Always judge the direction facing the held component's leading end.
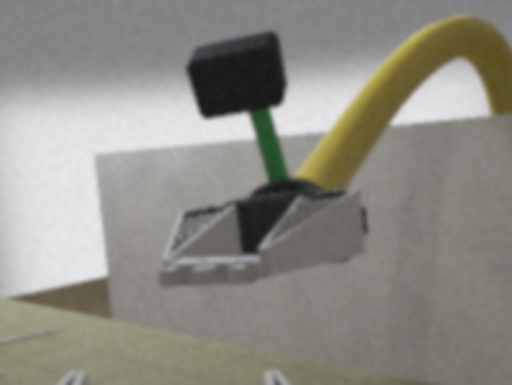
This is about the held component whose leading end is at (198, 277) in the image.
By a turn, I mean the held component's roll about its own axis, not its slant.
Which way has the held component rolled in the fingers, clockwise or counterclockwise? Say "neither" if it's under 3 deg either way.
clockwise
